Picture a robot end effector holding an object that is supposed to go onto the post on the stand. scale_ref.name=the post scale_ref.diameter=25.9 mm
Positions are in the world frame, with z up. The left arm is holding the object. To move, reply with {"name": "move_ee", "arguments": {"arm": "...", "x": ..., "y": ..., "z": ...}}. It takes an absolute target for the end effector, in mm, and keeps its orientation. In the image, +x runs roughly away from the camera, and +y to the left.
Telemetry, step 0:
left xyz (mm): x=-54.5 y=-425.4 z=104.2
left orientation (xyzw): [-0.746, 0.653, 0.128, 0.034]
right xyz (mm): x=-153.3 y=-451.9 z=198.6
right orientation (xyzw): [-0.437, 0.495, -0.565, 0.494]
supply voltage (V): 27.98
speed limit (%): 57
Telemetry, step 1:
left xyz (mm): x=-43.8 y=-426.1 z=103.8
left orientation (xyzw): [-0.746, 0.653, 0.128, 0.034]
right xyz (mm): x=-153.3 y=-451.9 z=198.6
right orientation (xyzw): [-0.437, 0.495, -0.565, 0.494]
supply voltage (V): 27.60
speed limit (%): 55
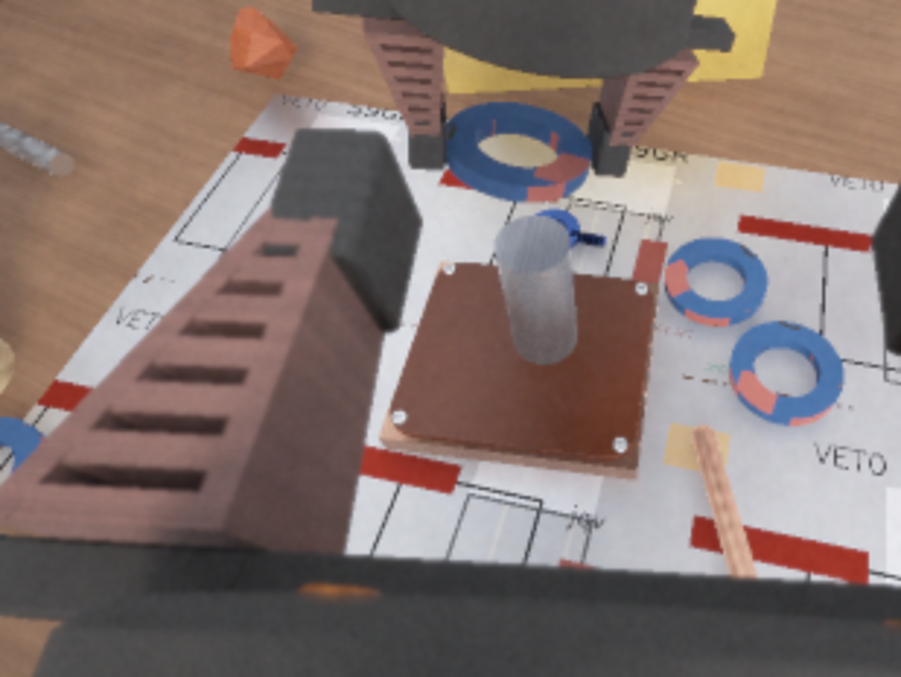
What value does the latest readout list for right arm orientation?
[-0.437, 0.495, -0.565, 0.494]
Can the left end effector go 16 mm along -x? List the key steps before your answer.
Now at x=-43.8 y=-426.1 z=103.8
Move by x=-16.0 y=0.0 z=0.0
x: -43.8 - 16.0 = -59.8
y: -426.1 + 0.0 = -426.1
z: 103.8 + 0.0 = 103.8
Final answer: {"name": "move_ee", "arguments": {"arm": "left", "x": -59.8, "y": -426.1, "z": 103.8}}
